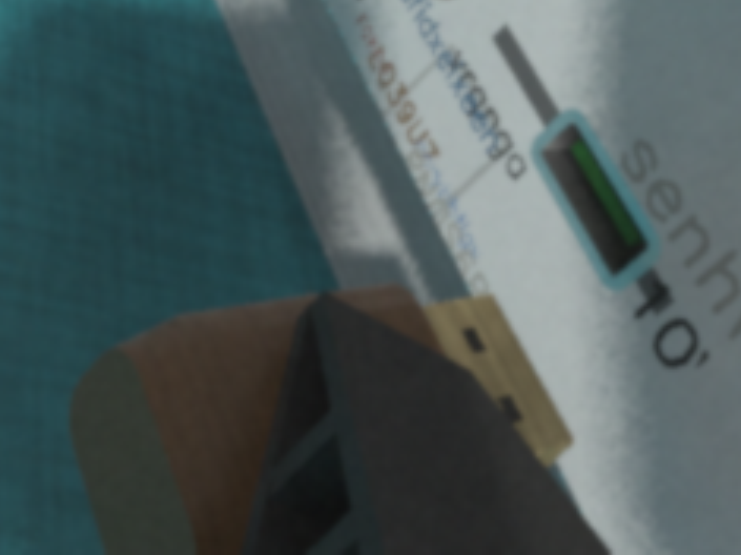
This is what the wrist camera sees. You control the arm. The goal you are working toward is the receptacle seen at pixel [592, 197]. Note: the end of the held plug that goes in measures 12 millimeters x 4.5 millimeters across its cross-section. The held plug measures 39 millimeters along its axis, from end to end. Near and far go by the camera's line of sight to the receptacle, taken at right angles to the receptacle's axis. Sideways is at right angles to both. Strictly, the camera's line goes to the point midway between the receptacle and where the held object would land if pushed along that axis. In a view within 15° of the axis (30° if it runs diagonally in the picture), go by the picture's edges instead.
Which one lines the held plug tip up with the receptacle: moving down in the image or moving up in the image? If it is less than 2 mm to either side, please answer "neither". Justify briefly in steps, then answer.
Tip at (516, 380), receptacle at (592, 197)
Gap along the axis ≈ 13.9 mm
Pushed straight in, it lands at (608, 355)
Its miss has a component of 159.1 px down in the image
Scale that way ≈ 12.81 px/mm
Offset = 159.1 / 12.81 = 12.4 mm
So: Up
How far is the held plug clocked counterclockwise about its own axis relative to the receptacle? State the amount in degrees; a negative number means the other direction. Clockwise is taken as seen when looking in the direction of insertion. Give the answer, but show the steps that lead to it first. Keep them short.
Across its tip, its midline runs from (477, 308) to (559, 458)
Matched to the receptacle, that would run from (479, 306) to (556, 460)
So it's rolled about 3° counterclockwise
So: 3
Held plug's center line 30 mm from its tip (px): (243, 452)
